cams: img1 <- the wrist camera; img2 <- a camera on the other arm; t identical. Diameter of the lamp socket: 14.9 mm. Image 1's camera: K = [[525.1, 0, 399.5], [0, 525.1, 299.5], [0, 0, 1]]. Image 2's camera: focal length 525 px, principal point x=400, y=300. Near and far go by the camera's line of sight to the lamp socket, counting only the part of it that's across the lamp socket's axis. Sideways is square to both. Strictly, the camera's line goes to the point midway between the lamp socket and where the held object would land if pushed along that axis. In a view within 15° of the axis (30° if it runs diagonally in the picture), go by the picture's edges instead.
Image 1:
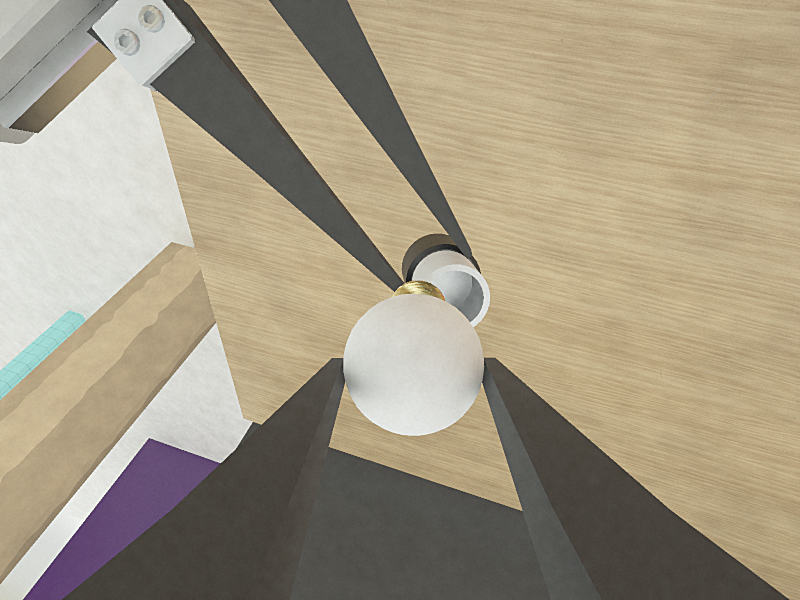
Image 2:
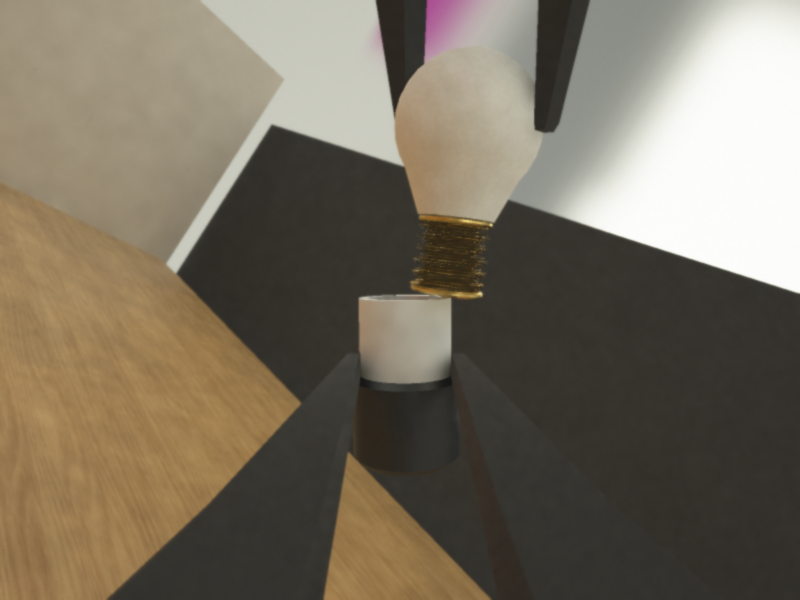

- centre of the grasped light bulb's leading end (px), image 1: x=418, y=305
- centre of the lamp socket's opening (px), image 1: x=454, y=299
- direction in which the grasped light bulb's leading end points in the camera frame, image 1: [0.06, -0.35, 0.93]
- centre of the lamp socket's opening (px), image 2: x=404, y=297
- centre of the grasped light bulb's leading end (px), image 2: x=445, y=293
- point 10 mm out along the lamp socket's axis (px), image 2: x=404, y=246
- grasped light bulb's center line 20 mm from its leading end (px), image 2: x=460, y=185
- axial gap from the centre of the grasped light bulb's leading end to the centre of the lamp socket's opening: 1.0 mm
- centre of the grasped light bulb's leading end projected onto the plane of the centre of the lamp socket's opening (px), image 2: x=445, y=298
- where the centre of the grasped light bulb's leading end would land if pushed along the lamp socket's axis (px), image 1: x=417, y=304
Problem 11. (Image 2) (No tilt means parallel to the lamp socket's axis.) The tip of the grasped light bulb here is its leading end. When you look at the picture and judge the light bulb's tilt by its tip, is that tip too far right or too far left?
The tip is too far left.
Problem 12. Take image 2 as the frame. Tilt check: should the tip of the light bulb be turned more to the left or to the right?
right
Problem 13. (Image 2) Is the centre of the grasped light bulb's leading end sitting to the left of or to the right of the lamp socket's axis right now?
right
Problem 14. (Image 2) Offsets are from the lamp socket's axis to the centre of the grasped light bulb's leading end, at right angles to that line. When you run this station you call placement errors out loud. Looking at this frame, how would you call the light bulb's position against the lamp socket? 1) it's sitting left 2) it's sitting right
2
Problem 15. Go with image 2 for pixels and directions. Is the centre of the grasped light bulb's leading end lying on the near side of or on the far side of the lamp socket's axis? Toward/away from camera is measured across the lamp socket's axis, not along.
near side
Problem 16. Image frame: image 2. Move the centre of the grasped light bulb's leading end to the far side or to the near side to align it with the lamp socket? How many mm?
4.4 mm to the far side
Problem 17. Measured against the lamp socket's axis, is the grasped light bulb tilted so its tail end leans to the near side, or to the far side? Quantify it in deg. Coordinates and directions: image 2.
3 deg to the near side
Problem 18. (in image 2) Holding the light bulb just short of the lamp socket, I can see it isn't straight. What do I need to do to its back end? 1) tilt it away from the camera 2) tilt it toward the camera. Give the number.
1
